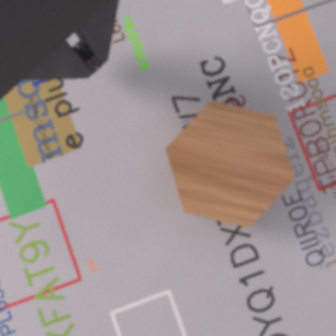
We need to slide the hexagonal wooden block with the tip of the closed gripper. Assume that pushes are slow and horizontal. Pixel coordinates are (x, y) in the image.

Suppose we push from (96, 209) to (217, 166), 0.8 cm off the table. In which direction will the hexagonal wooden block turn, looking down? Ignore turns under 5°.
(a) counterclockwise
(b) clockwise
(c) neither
c
